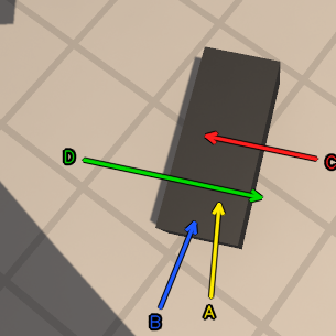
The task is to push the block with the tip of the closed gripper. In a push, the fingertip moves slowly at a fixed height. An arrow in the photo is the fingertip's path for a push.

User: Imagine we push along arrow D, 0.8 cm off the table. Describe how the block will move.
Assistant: It slides, and turns counterclockwise by about 50° (seen from above).
